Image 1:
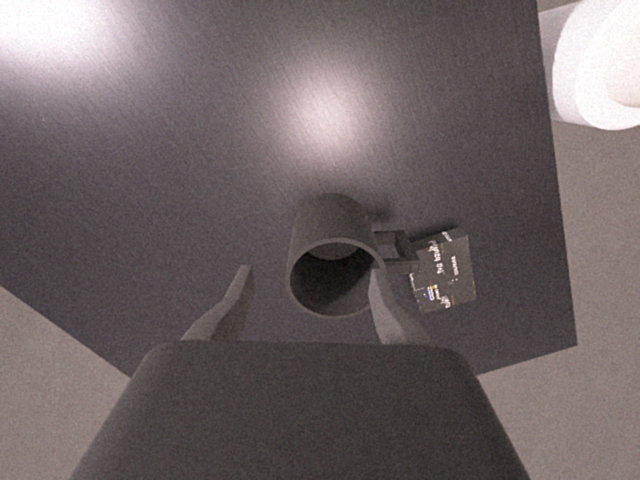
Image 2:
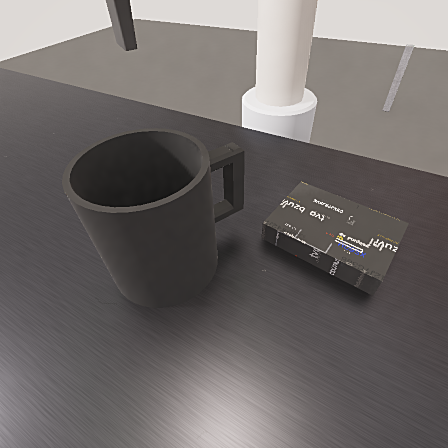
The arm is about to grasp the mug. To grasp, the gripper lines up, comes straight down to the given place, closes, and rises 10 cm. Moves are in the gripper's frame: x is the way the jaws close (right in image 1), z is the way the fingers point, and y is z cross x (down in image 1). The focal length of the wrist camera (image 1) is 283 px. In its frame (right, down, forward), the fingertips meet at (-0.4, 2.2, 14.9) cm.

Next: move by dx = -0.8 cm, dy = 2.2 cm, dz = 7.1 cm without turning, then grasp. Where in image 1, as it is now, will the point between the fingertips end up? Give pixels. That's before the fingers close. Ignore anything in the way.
(303, 246)

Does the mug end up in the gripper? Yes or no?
Yes

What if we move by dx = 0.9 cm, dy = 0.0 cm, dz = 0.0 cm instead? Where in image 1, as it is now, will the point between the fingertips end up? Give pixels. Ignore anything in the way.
(329, 281)

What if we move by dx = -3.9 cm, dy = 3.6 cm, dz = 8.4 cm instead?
(266, 251)

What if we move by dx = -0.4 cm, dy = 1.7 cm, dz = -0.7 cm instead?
(304, 313)

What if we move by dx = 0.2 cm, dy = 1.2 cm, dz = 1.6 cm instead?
(316, 280)
